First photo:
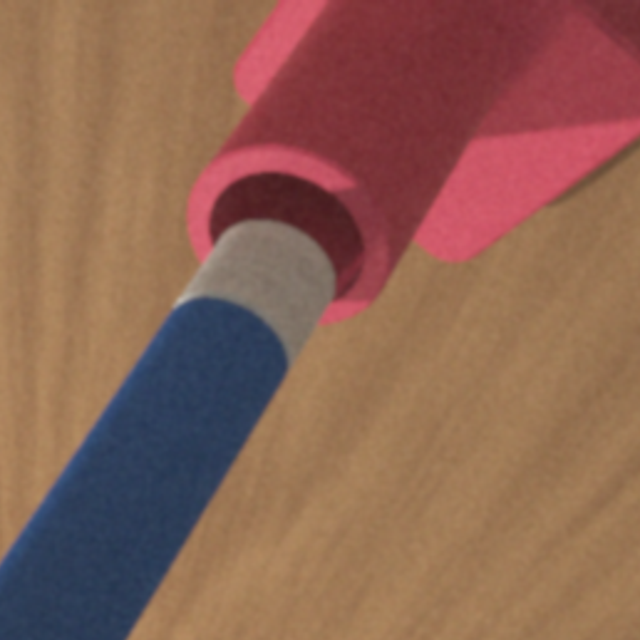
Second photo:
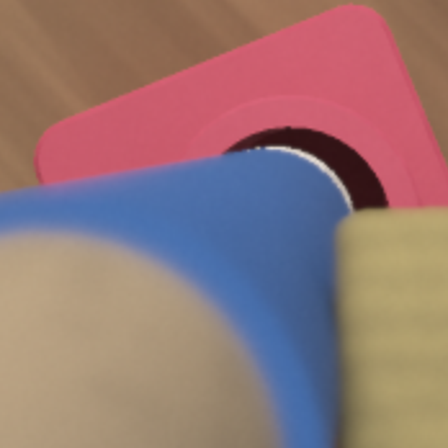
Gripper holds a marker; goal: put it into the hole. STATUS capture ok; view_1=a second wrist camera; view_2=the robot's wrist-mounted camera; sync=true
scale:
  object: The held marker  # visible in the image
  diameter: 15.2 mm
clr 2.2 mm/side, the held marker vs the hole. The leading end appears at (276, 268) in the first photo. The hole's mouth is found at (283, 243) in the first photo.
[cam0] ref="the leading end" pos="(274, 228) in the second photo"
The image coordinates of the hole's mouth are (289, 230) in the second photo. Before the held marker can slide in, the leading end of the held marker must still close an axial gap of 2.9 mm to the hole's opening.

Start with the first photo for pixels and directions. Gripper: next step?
It's lined up and straight, so guide it straight in.
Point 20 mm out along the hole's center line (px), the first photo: (207, 359)
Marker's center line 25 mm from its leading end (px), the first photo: (180, 418)
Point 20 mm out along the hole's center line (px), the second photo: (279, 245)
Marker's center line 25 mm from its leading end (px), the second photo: (255, 249)
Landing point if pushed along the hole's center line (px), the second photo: (276, 226)
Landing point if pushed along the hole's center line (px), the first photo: (286, 252)
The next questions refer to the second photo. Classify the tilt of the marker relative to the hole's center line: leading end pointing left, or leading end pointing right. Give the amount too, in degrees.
Right, 0.4 degrees
